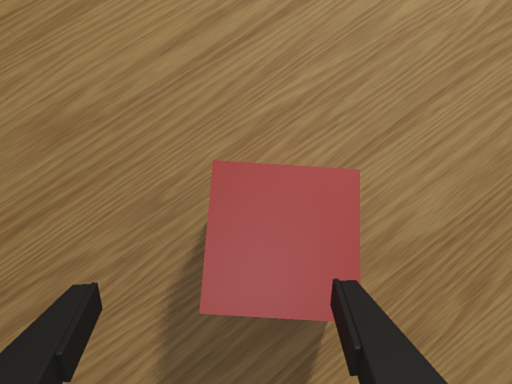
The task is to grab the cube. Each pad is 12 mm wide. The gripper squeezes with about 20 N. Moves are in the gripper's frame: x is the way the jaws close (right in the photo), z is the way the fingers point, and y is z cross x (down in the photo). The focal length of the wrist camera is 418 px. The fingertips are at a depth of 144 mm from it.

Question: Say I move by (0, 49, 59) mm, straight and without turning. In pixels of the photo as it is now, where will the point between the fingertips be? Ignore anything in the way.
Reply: (226, 294)

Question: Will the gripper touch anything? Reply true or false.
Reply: true
